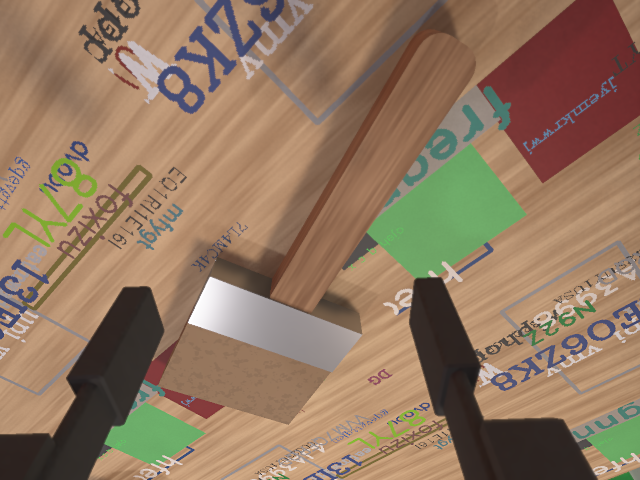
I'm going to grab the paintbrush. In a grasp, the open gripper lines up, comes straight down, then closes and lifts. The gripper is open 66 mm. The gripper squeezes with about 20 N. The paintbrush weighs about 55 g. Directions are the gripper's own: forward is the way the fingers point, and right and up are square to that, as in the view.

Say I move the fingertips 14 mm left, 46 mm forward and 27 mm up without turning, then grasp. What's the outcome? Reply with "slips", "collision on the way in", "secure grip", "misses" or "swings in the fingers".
collision on the way in

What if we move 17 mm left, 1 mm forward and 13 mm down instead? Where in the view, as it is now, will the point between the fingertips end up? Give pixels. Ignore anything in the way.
(226, 340)

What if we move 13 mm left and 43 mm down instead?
(253, 407)

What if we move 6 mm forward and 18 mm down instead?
(290, 337)

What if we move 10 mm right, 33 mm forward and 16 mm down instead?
(323, 275)

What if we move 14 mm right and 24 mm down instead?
(338, 365)

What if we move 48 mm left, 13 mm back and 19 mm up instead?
(45, 283)

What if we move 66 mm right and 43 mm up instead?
(592, 135)
